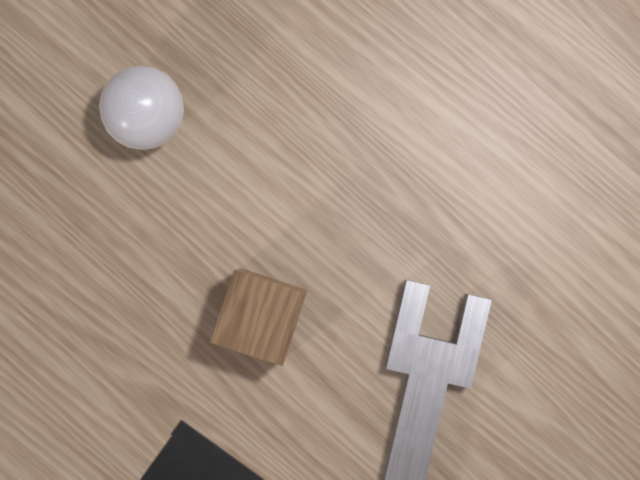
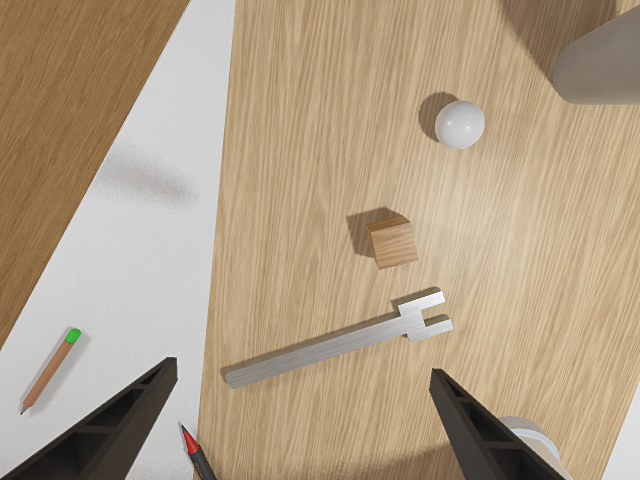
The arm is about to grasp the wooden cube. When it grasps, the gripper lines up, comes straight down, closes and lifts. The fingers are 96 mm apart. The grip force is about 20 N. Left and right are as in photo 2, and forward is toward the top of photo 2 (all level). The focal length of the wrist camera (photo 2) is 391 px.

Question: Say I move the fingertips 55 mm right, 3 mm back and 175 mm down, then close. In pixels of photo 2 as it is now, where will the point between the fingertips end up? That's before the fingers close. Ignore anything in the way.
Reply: (378, 255)

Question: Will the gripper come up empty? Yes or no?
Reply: No

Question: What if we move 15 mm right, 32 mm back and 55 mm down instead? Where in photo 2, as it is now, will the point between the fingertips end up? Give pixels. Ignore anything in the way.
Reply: (337, 368)

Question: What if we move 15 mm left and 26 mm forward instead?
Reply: (261, 311)
